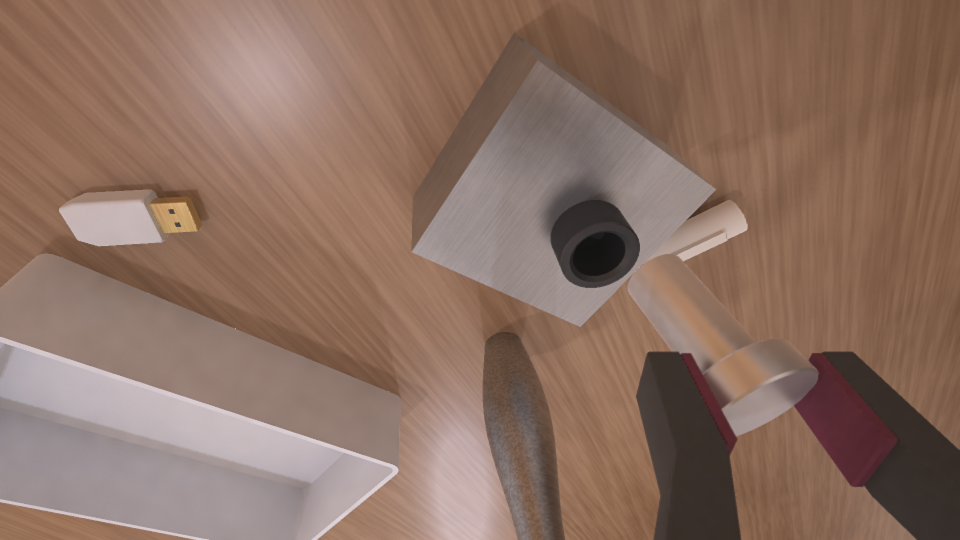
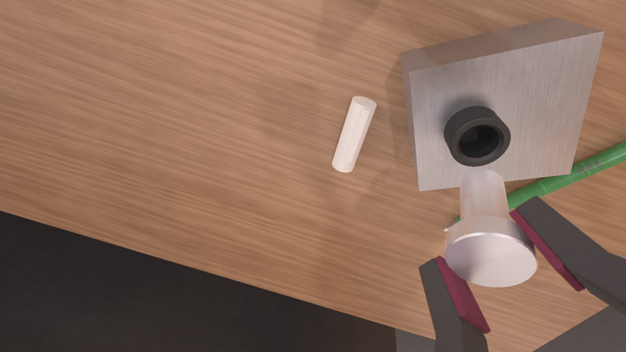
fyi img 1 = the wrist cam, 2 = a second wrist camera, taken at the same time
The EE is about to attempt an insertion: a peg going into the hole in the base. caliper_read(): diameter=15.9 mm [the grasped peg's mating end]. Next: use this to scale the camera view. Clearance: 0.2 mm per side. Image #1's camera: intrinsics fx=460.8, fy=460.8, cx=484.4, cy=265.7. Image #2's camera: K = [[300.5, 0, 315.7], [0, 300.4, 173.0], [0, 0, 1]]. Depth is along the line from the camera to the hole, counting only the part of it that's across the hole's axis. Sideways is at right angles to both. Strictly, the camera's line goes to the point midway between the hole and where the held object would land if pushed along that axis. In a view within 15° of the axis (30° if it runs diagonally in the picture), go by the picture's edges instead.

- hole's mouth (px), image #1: x=600, y=257
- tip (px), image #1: x=654, y=276
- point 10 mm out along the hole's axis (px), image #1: x=611, y=278
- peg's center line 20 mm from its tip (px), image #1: x=702, y=334
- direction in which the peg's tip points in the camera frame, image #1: [-0.30, -0.66, 0.68]
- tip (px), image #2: x=481, y=184
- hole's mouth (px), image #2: x=480, y=144
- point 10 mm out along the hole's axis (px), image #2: x=487, y=155
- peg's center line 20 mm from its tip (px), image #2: x=484, y=218
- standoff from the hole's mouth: 0.0172 m
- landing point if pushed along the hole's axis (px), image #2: x=469, y=162
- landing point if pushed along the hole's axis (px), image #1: x=631, y=241

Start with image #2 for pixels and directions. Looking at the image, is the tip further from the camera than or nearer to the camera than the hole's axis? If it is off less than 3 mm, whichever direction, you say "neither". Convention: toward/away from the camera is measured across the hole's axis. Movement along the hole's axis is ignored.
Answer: further

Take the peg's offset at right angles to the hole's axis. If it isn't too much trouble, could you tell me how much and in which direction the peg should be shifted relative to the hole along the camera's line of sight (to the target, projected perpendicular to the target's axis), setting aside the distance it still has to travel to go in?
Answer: 6.6 mm toward the camera
